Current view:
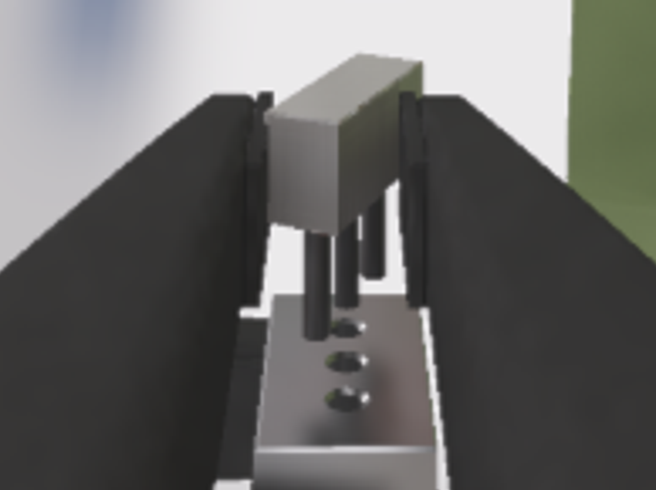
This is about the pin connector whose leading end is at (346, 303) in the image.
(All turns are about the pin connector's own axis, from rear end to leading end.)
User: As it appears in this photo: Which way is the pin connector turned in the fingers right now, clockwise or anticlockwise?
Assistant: Clockwise
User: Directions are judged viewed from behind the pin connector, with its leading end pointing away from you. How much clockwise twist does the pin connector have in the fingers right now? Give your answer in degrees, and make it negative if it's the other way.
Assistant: 25
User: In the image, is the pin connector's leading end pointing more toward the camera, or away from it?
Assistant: Away
